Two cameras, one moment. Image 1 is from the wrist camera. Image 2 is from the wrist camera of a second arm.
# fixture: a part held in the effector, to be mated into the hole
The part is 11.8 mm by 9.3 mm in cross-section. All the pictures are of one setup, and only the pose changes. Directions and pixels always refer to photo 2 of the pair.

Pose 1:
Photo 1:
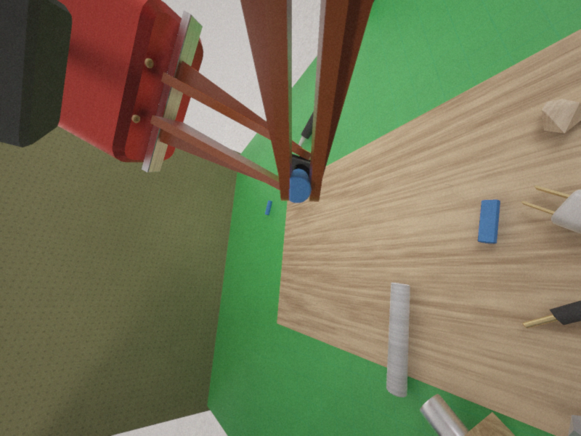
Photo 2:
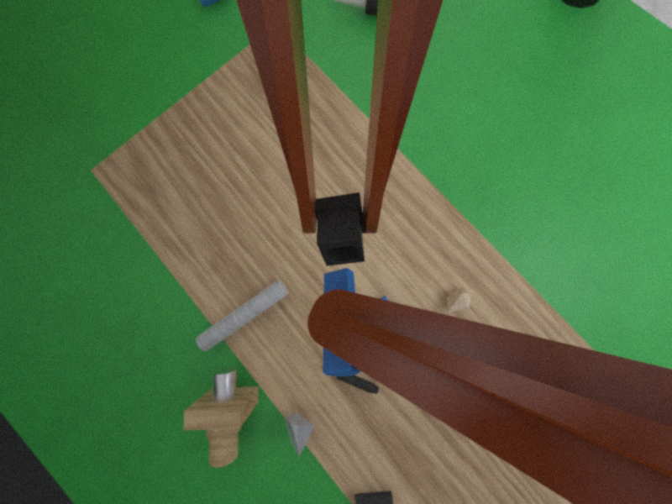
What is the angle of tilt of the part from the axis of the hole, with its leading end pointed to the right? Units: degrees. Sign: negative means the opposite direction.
0
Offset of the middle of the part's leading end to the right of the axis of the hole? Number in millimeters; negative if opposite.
-1.6
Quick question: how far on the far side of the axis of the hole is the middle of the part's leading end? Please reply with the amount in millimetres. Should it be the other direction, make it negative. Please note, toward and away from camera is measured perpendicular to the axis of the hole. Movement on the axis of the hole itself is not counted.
-0.2
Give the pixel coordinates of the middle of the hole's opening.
(342, 253)
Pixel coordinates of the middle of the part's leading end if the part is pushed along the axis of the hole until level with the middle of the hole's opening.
(338, 253)
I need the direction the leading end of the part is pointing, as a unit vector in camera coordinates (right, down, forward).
[-0.03, -0.82, 0.57]

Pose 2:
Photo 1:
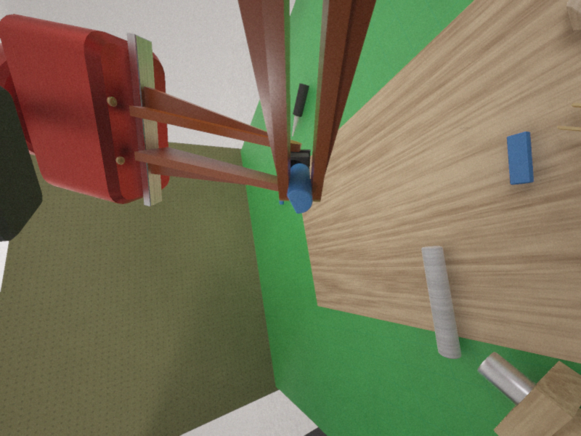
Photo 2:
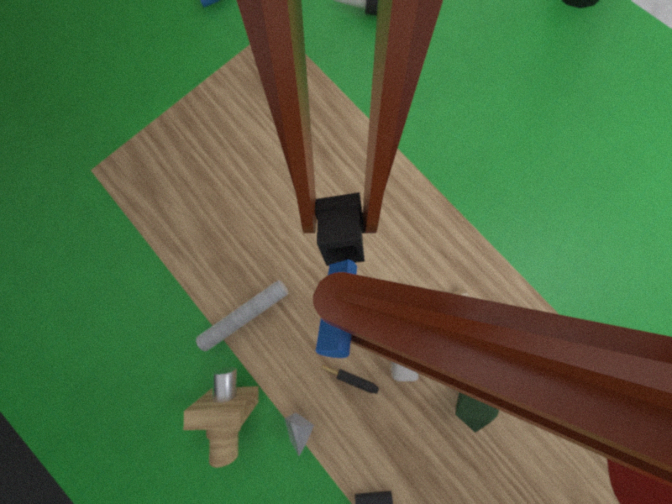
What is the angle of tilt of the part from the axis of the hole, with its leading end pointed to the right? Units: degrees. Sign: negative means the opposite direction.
8
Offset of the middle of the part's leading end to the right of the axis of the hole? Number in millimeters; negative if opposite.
0.3
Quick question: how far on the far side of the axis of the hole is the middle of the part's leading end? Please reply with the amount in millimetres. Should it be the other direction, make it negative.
3.7
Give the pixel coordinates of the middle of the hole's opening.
(342, 253)
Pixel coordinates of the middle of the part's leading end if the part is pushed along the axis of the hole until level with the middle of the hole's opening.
(343, 258)
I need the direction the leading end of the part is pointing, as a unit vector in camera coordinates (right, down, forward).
[0.12, -0.83, 0.55]

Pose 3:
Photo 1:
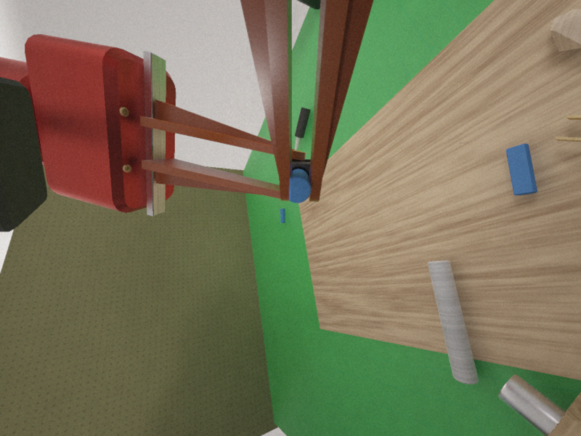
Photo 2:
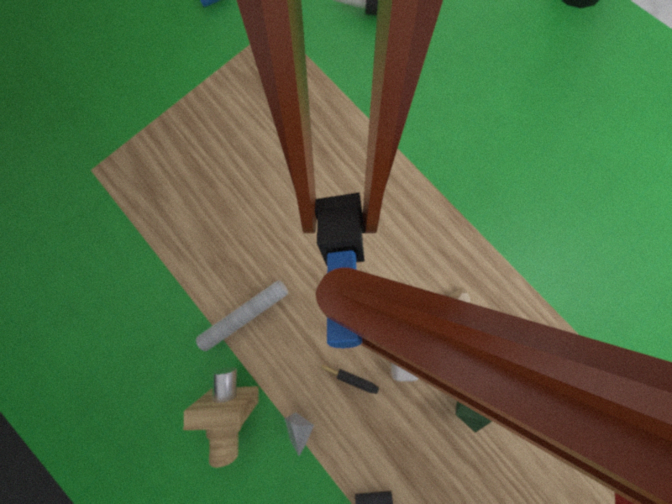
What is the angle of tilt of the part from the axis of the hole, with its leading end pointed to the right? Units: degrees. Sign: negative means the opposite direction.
0
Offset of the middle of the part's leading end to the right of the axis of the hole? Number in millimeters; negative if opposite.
-0.4
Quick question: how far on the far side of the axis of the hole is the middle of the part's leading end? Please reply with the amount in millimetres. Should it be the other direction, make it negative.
0.1
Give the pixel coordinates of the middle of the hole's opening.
(342, 253)
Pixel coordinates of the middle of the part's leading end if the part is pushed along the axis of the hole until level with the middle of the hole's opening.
(341, 253)
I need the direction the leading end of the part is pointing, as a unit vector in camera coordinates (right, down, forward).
[-0.03, -0.82, 0.57]
